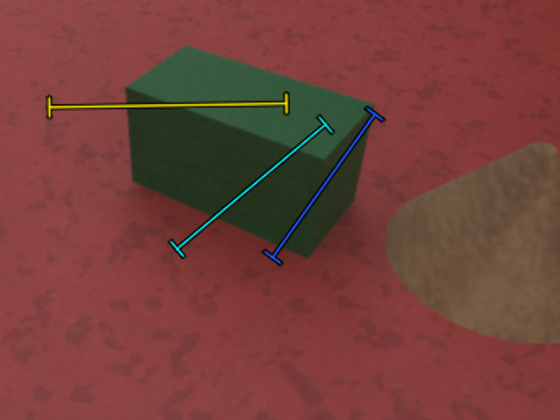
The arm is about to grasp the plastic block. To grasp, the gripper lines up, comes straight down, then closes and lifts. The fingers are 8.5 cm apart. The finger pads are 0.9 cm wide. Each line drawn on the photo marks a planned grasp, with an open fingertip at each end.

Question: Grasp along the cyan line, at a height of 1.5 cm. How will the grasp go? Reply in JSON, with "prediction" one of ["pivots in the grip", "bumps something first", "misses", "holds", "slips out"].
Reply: {"prediction": "holds"}
